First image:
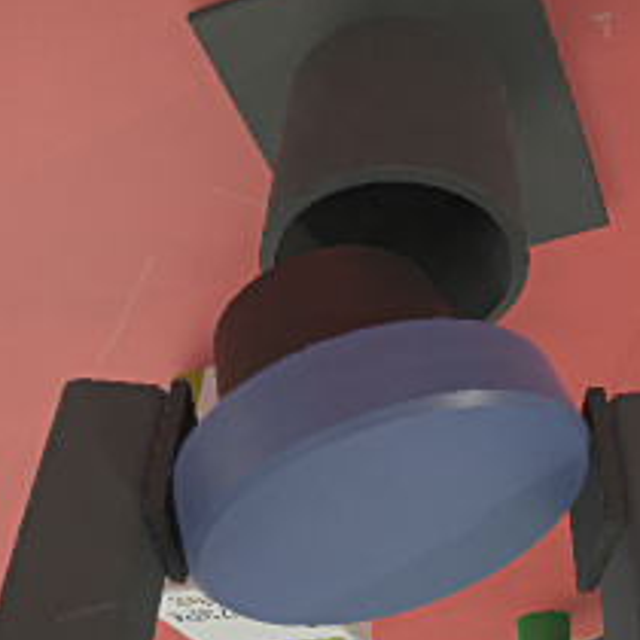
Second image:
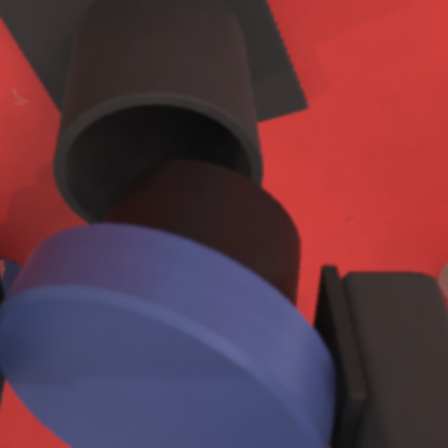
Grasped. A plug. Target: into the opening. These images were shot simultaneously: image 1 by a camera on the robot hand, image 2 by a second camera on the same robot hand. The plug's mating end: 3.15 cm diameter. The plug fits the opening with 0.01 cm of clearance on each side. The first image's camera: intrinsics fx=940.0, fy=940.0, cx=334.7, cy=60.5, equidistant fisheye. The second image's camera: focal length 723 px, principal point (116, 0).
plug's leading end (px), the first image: (326, 331)
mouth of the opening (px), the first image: (394, 271)
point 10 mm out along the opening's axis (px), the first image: (392, 329)
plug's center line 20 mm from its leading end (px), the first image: (373, 458)
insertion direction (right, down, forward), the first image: [0.06, -0.54, 0.84]
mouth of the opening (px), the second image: (157, 175)
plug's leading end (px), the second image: (209, 227)
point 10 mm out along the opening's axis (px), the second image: (156, 222)
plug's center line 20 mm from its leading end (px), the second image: (168, 341)
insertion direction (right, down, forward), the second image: [0.06, -0.53, 0.84]
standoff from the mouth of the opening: 10.8 mm
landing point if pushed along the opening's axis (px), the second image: (205, 176)
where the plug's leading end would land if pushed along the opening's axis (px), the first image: (331, 269)
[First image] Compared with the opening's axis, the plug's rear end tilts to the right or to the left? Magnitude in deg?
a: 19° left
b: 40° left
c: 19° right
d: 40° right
c
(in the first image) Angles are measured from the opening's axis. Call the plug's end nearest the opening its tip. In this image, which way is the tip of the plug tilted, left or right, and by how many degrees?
Left, 19 degrees
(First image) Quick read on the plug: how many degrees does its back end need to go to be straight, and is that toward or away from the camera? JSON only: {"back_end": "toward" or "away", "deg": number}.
{"back_end": "away", "deg": 2}
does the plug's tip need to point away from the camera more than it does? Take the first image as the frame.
no
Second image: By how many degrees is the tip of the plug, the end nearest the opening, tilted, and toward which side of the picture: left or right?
19° to the right
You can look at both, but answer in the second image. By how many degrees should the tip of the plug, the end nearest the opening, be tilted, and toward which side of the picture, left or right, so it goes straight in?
19° to the left
